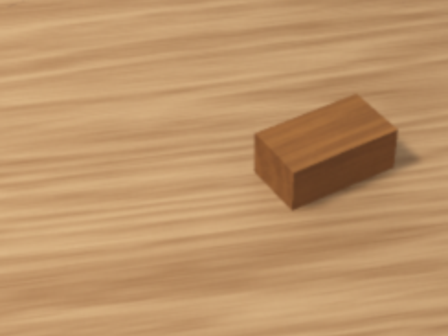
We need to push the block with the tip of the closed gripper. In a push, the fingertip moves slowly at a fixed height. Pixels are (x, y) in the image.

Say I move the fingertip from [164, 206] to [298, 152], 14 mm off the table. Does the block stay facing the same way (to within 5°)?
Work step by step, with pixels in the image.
In the image, it goes mostly right.
The center of mass is at [325, 150]. Projected to the push's height, it's at [325, 141].
The push's line passes through the center of mass.
Pushing right, through the center of mass, slides it with almost no turn.
Answer: Yes
